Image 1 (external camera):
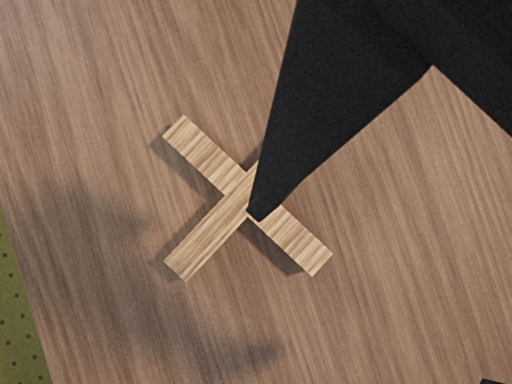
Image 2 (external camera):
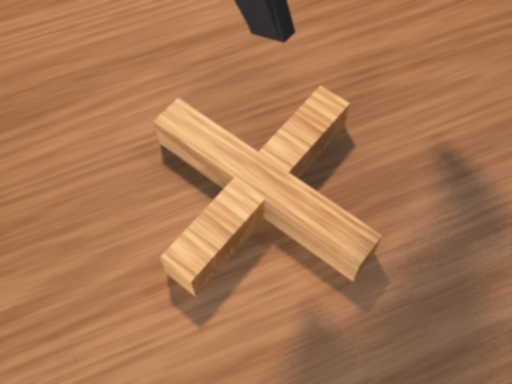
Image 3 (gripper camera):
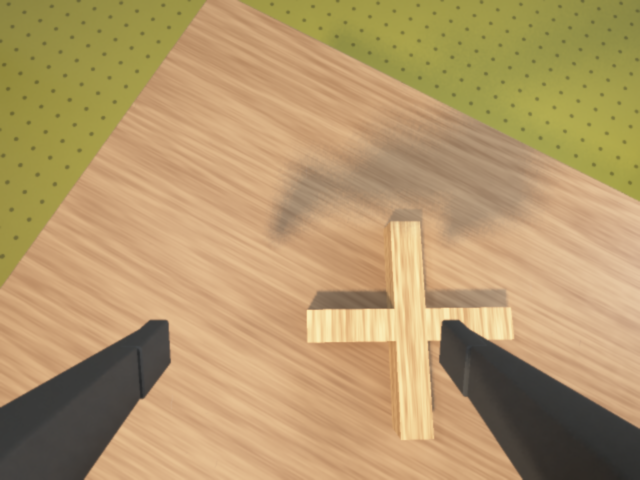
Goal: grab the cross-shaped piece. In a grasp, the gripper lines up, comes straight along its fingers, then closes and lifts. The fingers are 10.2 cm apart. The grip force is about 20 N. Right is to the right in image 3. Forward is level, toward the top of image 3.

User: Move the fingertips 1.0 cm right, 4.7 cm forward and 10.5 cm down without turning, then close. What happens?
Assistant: A finger hits the cross-shaped piece on the way in.

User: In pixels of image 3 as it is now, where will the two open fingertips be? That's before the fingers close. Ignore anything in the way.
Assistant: [246, 257] and [394, 258]
